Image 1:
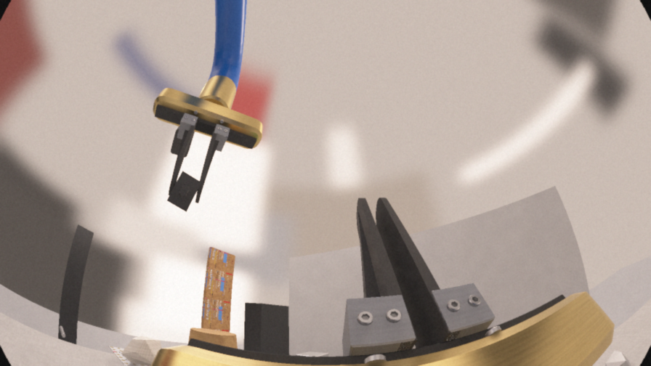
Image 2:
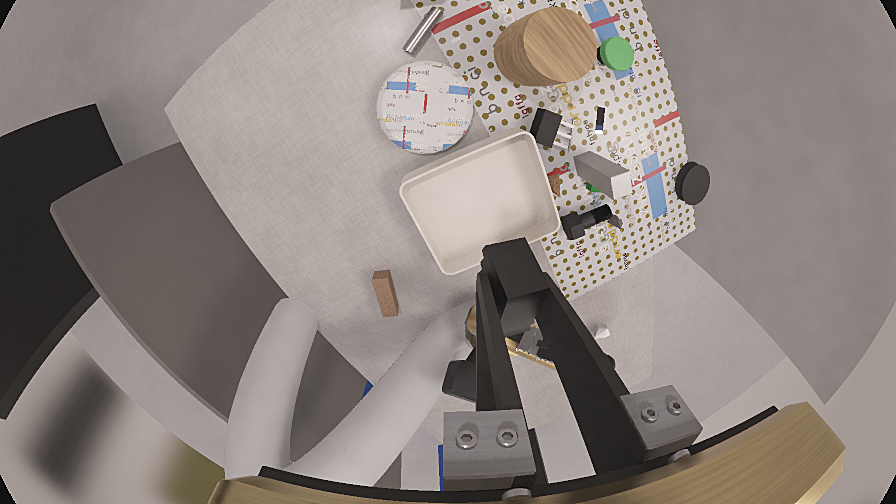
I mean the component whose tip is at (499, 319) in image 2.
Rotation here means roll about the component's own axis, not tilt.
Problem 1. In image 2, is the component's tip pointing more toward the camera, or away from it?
Away
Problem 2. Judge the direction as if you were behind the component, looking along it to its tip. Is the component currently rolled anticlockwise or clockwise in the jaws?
Anticlockwise
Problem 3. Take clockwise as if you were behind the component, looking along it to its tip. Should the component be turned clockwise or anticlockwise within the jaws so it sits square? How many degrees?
Clockwise, 15°
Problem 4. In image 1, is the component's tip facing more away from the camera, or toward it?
Toward
